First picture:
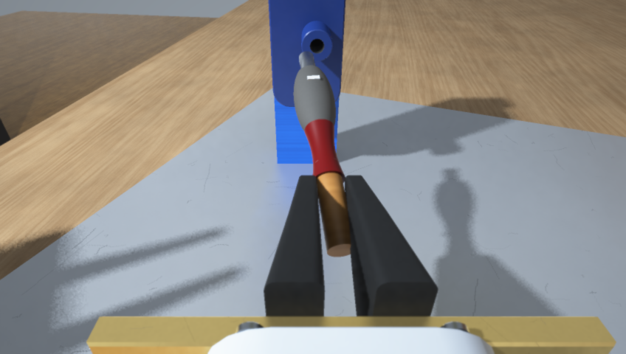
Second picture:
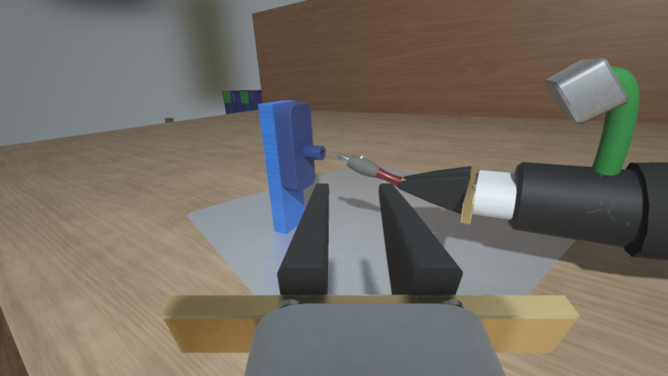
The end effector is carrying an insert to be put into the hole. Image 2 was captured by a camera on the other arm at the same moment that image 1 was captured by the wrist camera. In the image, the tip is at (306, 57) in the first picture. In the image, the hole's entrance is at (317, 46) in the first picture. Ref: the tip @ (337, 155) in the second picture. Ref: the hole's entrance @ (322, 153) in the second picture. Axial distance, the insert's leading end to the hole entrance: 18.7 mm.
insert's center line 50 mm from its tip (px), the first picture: (323, 153)
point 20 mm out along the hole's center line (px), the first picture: (318, 59)
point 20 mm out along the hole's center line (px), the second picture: (341, 154)
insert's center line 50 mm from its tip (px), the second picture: (388, 177)
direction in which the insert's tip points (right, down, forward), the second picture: [-0.89, -0.41, 0.19]
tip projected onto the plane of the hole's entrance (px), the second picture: (319, 153)
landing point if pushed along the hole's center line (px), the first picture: (306, 44)

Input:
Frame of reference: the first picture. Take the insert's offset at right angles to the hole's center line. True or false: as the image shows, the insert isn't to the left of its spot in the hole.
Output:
False

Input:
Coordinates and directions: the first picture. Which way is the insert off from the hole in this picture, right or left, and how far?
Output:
Left, 5 mm

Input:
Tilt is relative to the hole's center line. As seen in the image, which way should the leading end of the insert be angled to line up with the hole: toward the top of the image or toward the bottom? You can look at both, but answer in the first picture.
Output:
bottom

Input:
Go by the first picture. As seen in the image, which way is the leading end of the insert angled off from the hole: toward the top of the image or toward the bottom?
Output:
top

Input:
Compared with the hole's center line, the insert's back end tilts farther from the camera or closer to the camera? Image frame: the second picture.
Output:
farther

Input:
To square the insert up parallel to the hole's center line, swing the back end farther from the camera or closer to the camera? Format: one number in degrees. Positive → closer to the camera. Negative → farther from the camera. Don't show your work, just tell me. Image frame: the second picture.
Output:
13
